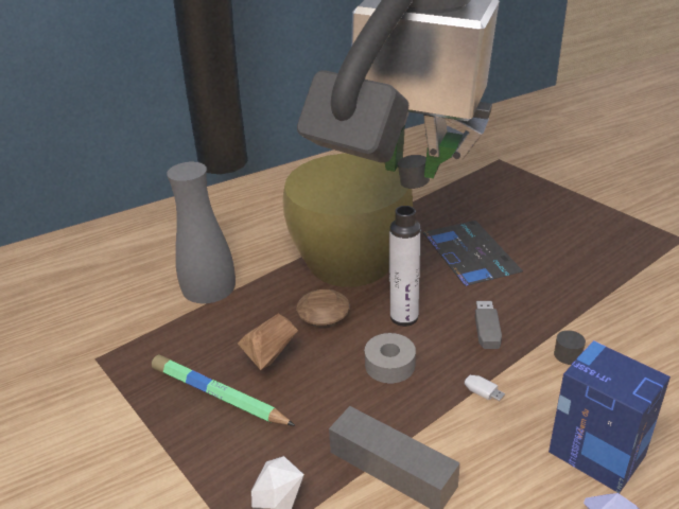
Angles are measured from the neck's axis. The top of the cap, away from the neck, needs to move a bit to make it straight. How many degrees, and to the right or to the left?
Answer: 7° to the right
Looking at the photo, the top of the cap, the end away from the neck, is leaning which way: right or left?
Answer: left
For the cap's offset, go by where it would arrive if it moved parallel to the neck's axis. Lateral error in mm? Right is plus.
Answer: 6.3 mm
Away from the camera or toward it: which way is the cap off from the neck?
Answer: toward
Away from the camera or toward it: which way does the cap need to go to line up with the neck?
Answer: away
